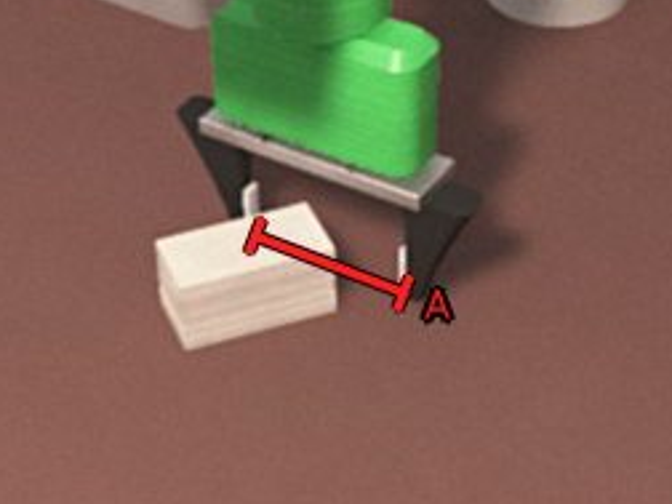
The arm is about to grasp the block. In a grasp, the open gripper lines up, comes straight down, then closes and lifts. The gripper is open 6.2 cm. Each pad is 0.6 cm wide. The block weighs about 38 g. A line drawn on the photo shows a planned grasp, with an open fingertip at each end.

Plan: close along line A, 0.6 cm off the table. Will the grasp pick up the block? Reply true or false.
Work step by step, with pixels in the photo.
Open fingertips: (255, 235) and (403, 292)
Way in: clear.
The fingers overlap it by 2.1 cm from their tips.
They meet a corner or a slope.
That's too steep for friction to hold.
Answer: false
